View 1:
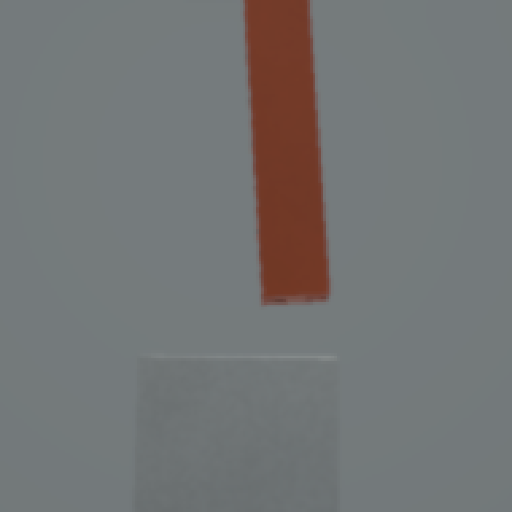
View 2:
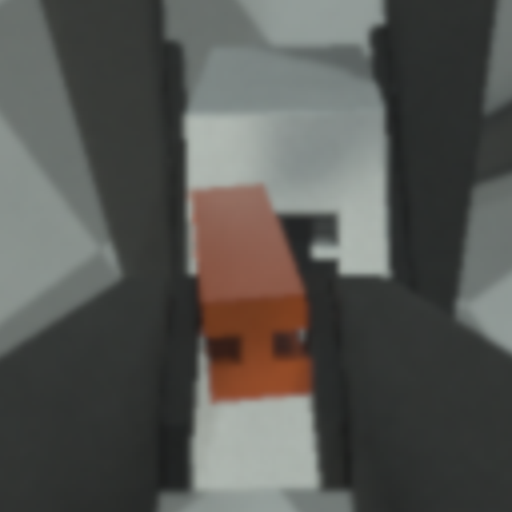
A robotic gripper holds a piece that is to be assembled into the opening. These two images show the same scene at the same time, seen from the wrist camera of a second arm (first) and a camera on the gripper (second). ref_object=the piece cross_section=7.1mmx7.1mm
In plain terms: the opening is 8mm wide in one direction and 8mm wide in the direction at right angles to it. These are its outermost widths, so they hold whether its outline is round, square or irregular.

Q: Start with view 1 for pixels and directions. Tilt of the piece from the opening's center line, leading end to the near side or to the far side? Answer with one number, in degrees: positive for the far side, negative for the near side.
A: +1
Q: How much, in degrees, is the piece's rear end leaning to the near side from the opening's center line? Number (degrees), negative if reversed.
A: +1
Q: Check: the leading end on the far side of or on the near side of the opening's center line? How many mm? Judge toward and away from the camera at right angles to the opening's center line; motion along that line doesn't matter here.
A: near side, 5 mm
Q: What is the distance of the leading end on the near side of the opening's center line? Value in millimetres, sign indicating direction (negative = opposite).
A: +5
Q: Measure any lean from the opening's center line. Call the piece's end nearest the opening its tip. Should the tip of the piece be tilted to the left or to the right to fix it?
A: The tip should be tilted to the left.
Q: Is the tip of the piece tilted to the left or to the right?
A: The tip is tilted to the right.
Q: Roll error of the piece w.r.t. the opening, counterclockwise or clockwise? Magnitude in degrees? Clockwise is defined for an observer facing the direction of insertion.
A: counterclockwise, 3°
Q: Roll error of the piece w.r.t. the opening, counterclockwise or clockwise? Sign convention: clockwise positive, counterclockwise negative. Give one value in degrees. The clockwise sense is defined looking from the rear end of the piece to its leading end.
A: -3
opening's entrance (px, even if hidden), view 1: (234, 367)
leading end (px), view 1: (295, 299)
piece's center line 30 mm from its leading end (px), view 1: (277, 32)
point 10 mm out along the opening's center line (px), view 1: (236, 276)
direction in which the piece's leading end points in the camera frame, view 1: [0.06, 0.97, -0.22]
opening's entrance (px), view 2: (299, 253)
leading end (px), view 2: (229, 223)
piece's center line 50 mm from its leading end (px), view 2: (255, 341)
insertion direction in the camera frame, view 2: [0.02, 0.03, 1.00]
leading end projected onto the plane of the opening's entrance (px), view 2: (231, 209)
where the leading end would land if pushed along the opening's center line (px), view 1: (295, 364)
